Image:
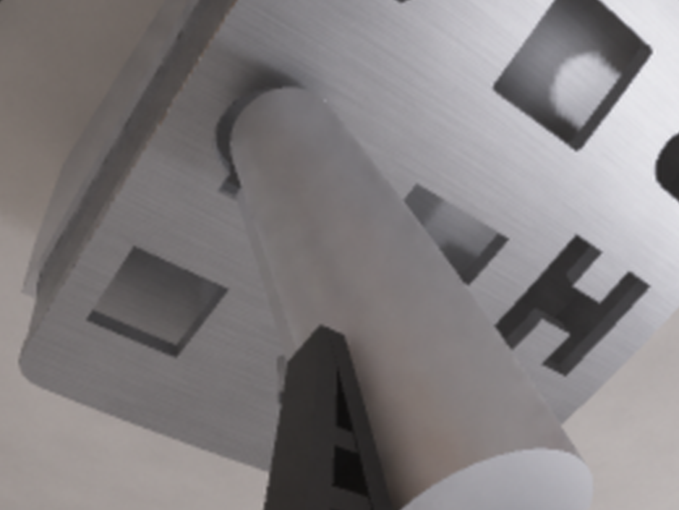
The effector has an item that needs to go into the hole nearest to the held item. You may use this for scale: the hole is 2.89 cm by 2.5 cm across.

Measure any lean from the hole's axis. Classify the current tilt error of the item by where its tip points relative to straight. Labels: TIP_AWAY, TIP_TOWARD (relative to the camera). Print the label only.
TIP_AWAY

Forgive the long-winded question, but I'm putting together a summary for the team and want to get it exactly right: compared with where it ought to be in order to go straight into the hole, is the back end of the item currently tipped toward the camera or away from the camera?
Toward

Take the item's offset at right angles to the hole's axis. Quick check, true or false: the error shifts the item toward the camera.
True

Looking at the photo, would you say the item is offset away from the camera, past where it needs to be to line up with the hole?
No

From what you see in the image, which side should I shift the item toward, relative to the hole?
The left

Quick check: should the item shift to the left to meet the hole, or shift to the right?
It should shift to the left.

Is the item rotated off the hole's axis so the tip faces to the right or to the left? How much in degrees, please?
left, 5°

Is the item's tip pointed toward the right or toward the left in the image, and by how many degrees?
Toward the left, 5°
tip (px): (286, 142)
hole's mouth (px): (270, 141)
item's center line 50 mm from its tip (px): (348, 258)
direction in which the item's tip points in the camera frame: [-0.05, -0.43, 0.90]
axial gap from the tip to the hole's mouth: 7.8 mm
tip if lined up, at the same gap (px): (275, 157)
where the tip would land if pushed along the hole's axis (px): (281, 126)
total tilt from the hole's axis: 6°
